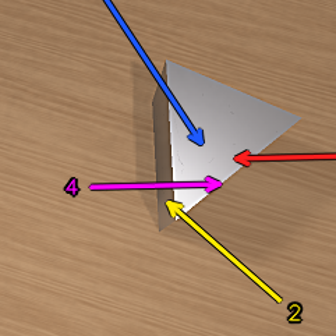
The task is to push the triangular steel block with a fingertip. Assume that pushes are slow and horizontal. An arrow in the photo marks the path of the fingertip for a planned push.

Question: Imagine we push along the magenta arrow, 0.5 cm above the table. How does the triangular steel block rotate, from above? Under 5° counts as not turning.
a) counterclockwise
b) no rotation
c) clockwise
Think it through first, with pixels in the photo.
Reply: The push goes from (91, 187) to (218, 184).
In the photo, it goes mostly right.
The center of mass is at (201, 146). Projected to the push's height, it's at (192, 157).
The push's line passes below the center of mass.
Pushing right, below the center of mass, turns it counterclockwise.
Answer: a
